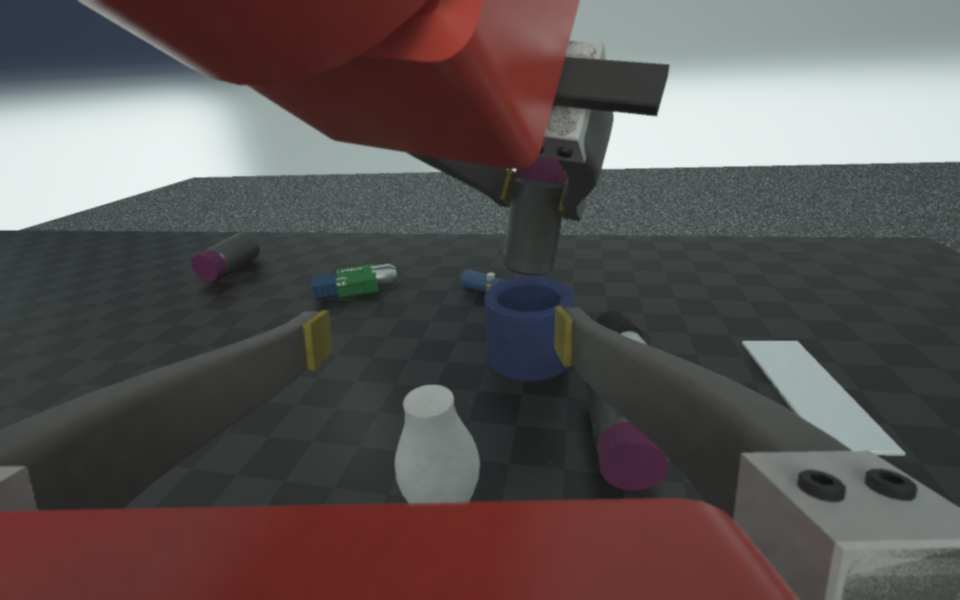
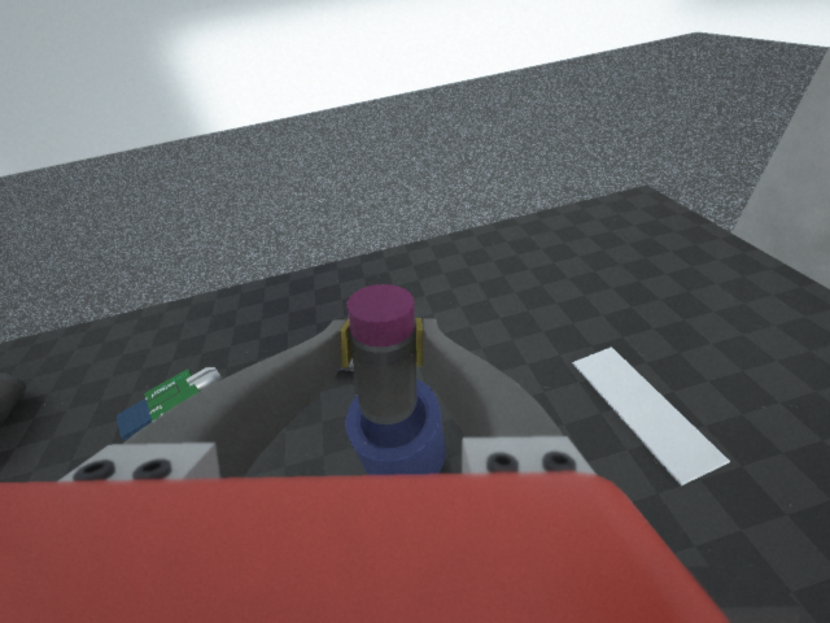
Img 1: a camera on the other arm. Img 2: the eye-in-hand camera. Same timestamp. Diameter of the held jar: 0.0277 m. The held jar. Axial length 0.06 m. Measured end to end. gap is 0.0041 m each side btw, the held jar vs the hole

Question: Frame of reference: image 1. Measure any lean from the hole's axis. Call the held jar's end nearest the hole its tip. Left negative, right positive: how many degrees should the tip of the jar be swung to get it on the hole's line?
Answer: 9°
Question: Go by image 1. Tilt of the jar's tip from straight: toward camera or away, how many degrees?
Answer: Toward, 5°
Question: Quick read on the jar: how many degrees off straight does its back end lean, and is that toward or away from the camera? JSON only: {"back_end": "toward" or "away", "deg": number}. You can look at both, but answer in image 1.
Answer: {"back_end": "away", "deg": 5}
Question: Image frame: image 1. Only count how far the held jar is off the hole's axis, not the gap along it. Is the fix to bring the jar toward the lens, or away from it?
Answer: Away from the lens, 6 mm.
